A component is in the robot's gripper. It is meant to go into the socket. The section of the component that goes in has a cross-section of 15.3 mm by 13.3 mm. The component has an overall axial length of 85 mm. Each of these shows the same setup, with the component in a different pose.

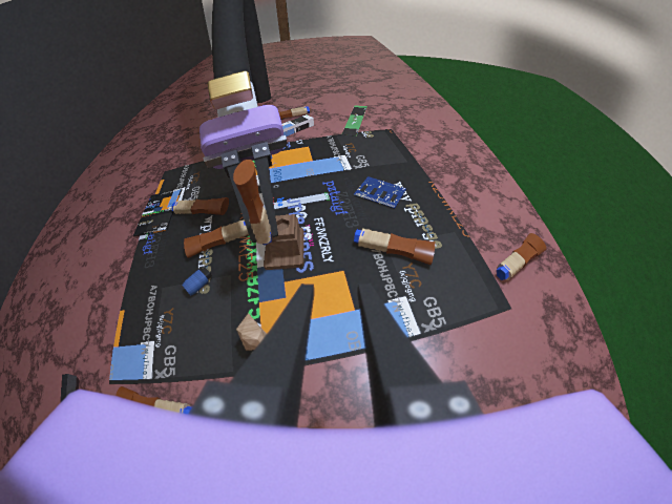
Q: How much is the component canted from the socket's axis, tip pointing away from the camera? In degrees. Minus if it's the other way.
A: 5

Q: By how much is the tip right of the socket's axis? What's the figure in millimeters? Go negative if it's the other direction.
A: -19.8
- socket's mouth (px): (281, 224)

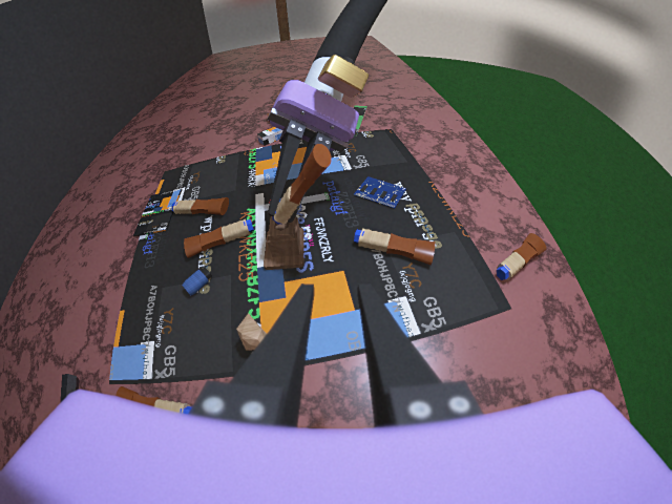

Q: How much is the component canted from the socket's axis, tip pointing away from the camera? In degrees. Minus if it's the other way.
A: 14

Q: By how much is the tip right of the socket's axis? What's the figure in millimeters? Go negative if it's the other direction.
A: -1.3
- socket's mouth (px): (281, 224)

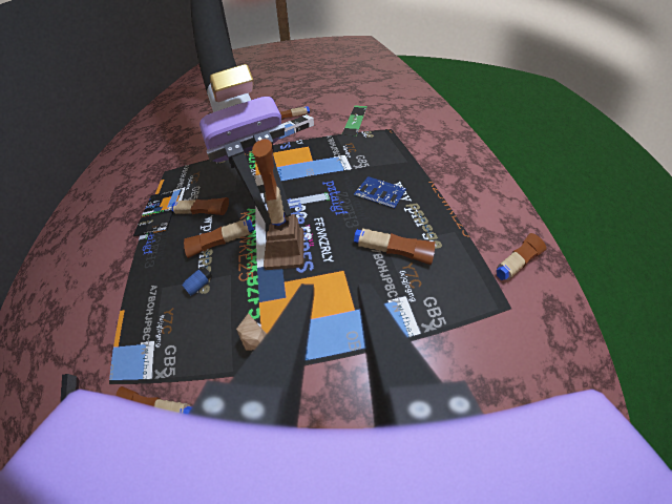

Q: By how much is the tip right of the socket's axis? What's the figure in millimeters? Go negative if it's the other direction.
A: -2.1
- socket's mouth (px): (281, 224)

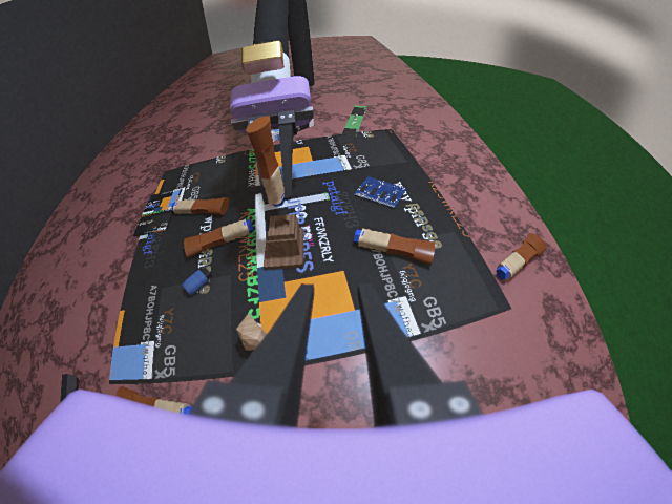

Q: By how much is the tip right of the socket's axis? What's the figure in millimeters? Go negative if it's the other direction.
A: 2.0
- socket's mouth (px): (281, 224)

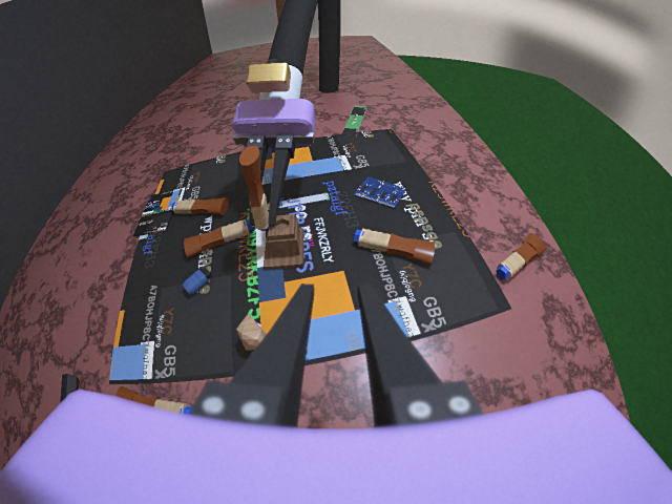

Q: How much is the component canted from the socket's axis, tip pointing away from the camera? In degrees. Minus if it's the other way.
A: 3

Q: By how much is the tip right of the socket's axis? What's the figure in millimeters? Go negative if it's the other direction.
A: -18.5
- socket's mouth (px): (281, 224)

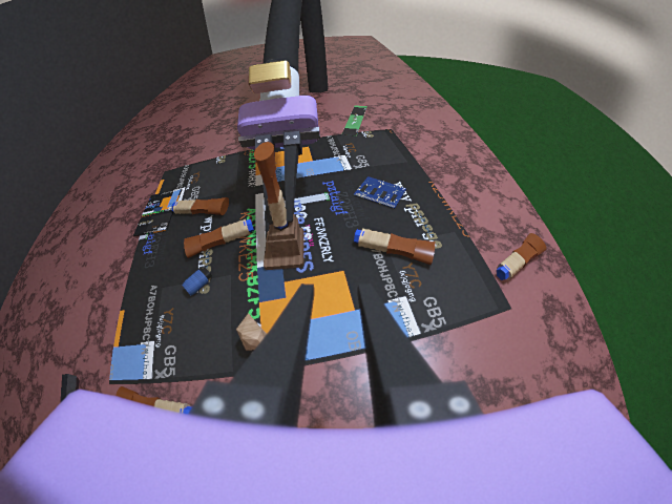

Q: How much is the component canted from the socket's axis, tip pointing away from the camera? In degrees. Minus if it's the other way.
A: 0

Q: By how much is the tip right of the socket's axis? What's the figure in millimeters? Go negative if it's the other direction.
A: 0.0
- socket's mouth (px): (281, 224)

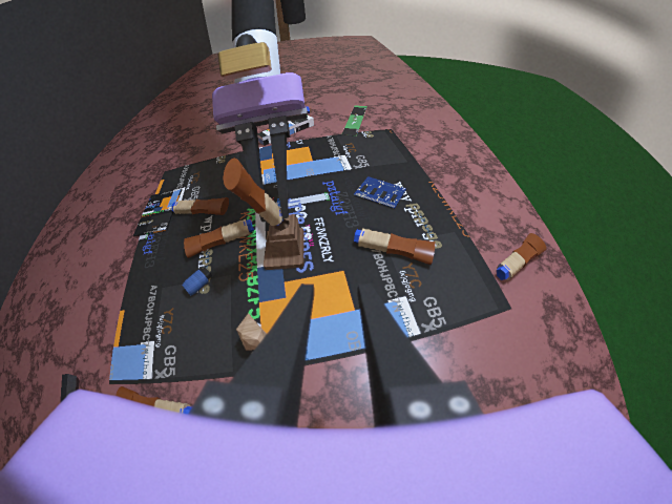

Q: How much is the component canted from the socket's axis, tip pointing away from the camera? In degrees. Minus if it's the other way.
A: 16

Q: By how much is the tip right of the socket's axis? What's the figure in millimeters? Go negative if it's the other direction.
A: -2.4
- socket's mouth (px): (281, 224)

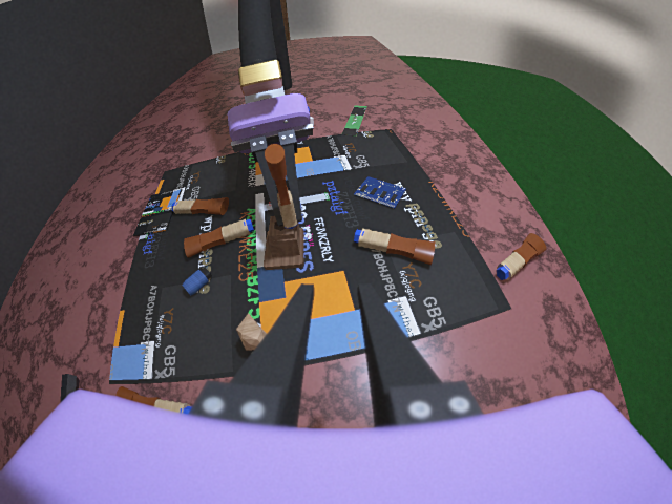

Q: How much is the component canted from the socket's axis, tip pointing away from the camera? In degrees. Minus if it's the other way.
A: 2

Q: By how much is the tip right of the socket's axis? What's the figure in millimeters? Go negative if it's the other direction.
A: 9.1
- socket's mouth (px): (281, 224)
